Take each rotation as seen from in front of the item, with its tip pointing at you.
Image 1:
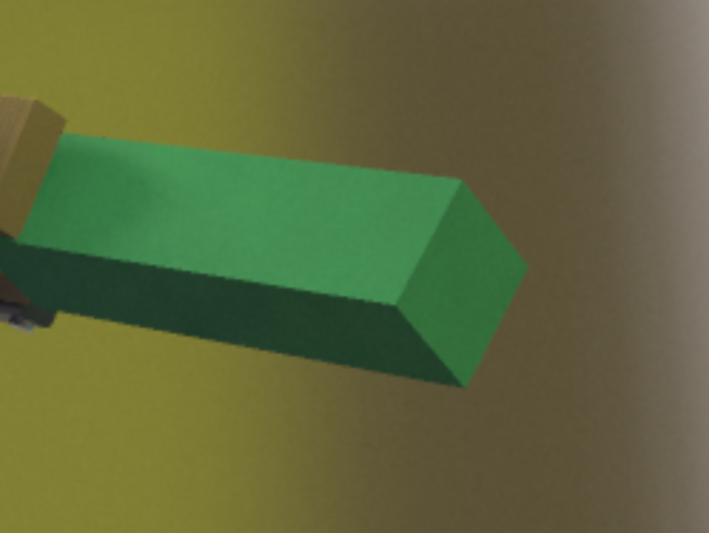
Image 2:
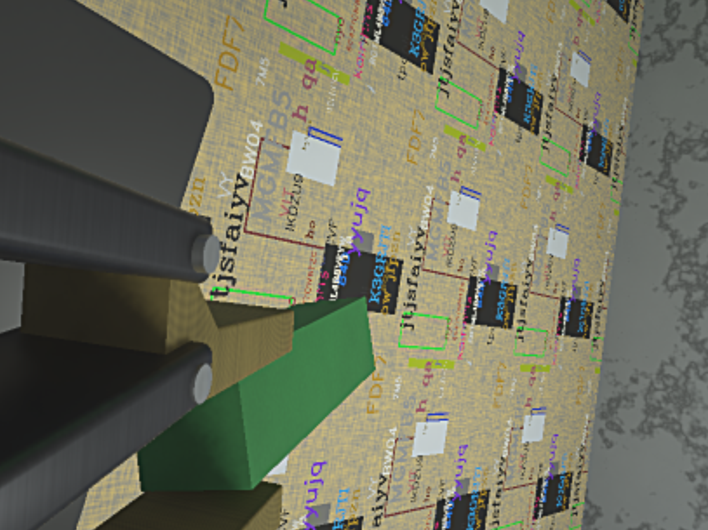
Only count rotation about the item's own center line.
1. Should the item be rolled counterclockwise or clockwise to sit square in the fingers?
Counterclockwise
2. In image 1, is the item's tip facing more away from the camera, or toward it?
Toward
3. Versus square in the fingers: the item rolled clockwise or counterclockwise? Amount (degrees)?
12.1° clockwise
